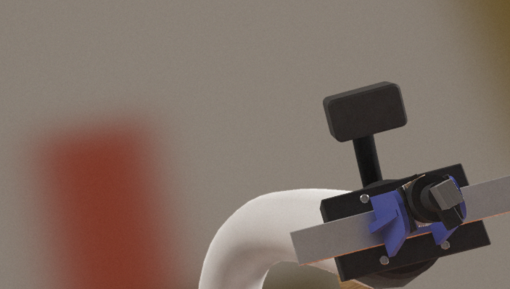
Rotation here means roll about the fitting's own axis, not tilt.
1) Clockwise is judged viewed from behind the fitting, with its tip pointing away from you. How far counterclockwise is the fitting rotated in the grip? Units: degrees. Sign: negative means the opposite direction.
-13.0

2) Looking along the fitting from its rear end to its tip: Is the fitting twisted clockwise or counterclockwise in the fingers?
Clockwise

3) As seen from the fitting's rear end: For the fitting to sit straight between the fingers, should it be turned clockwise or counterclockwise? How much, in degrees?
Counterclockwise, 13.0°
